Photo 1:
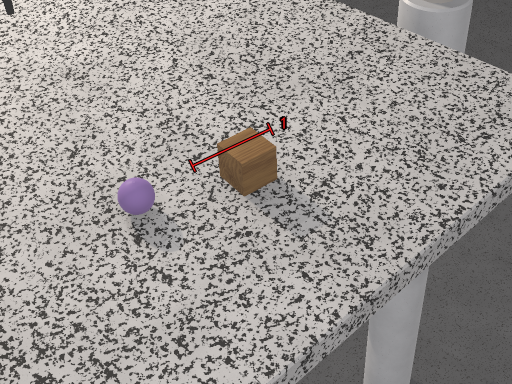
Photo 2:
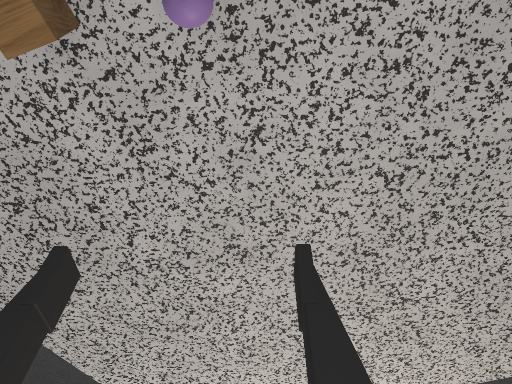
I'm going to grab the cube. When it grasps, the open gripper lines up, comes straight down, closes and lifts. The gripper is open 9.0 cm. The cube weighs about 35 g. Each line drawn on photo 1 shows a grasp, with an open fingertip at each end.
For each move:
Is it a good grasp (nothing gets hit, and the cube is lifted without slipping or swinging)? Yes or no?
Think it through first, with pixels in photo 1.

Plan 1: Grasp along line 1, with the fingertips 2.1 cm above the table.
Open fingertips: (192, 165) and (270, 129)
Way in: clear.
The fingers overlap it by 1.8 cm from their tips.
Width at the pads: 3.8 cm
Once gripped, the pads press on it head-on.
Weight: about 35 g
Center of mass: (247, 161), 1.9 cm horizontally from the middle of where it's gripped
The pads can hold that.
Answer: Yes
